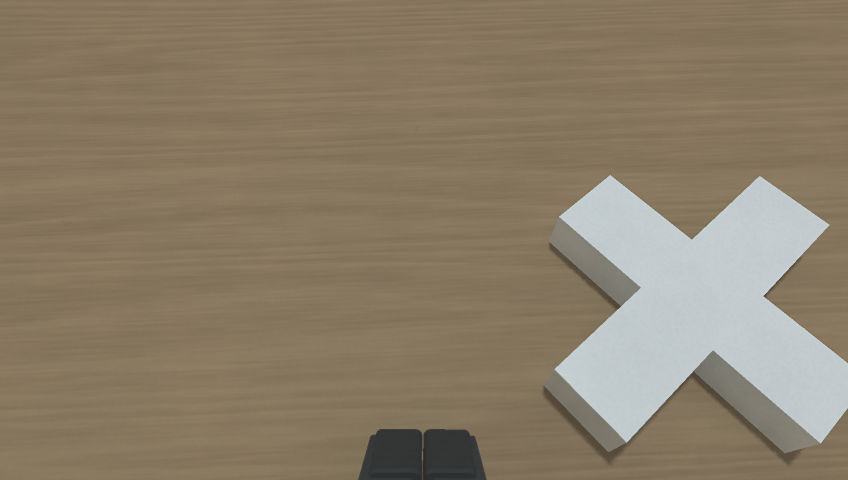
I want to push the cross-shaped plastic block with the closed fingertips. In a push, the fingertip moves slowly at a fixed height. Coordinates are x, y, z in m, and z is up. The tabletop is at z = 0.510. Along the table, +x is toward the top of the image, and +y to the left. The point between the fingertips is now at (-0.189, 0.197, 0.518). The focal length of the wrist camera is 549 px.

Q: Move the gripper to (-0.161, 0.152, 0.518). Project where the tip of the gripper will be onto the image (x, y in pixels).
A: (618, 350)

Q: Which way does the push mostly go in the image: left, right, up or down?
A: right

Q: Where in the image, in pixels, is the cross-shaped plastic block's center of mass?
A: (690, 302)

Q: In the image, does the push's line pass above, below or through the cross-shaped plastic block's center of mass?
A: Through it

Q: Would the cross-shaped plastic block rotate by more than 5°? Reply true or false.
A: false
